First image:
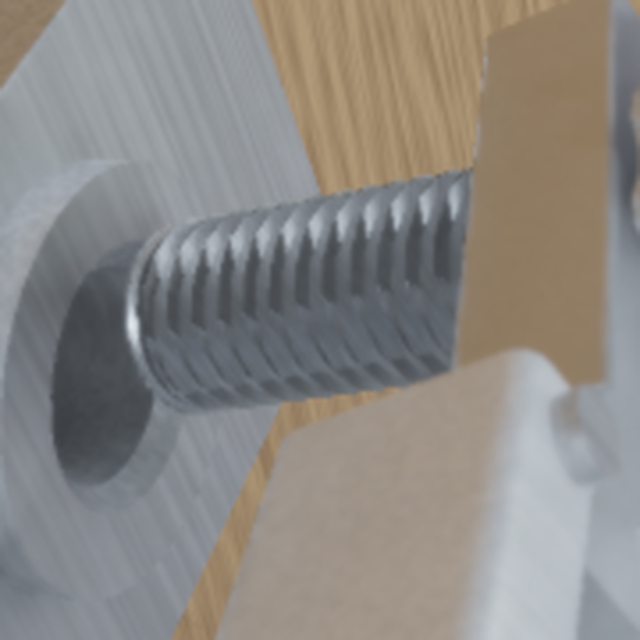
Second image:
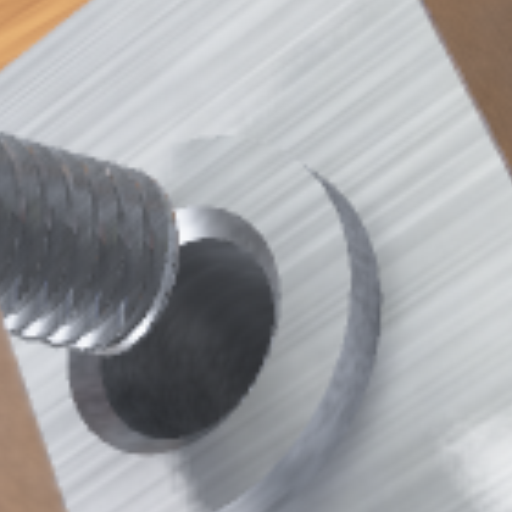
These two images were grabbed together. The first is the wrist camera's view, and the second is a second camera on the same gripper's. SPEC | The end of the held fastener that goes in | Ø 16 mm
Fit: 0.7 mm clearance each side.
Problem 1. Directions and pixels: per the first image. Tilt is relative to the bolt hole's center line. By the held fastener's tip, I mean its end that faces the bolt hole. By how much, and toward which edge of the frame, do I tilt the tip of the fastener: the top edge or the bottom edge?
9° toward the top edge

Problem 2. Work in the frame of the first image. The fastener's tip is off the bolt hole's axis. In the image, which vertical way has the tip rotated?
Down

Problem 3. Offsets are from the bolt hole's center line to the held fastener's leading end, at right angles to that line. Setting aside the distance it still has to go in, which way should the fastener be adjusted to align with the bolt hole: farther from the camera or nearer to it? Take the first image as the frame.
Nearer

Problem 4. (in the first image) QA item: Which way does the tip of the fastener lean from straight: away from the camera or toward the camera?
The tip leans 13° away from the camera.

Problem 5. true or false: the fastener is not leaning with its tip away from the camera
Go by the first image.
false
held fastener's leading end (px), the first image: (186, 317)
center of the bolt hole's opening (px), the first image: (126, 375)
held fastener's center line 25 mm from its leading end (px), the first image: (434, 277)
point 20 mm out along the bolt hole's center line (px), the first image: (353, 389)
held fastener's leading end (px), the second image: (123, 264)
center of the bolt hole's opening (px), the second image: (170, 327)
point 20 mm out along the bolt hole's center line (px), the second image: (12, 230)
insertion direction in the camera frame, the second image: [0.69, 0.47, 0.55]
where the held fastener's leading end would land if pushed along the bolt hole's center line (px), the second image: (145, 278)
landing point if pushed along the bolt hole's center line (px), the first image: (153, 315)
